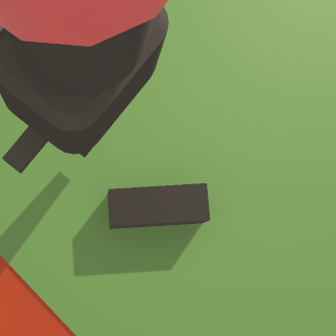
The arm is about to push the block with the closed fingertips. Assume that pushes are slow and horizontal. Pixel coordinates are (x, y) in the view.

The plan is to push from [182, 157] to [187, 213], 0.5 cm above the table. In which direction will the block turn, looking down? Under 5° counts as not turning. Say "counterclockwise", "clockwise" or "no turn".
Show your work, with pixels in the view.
In the view, it goes mostly down.
The center of mass is at [156, 206].
The push's line passes right of the center of mass.
Pushing down, right of the center of mass, turns it clockwise.
Answer: clockwise
